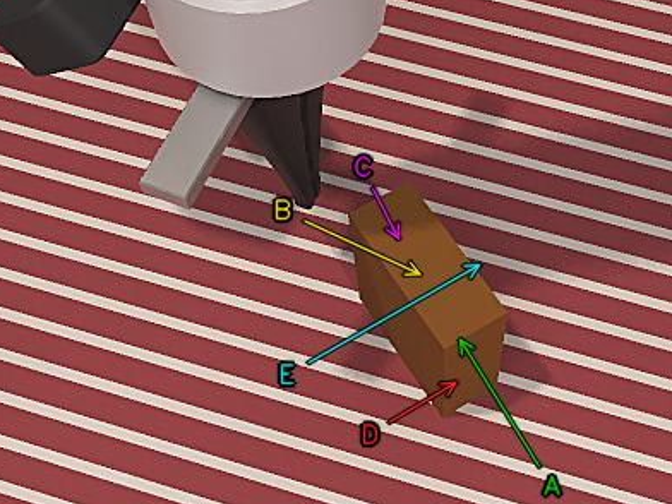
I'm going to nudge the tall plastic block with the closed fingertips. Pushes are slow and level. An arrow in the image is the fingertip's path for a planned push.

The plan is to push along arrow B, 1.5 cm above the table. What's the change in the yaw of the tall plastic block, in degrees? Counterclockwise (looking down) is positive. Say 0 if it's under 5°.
-6
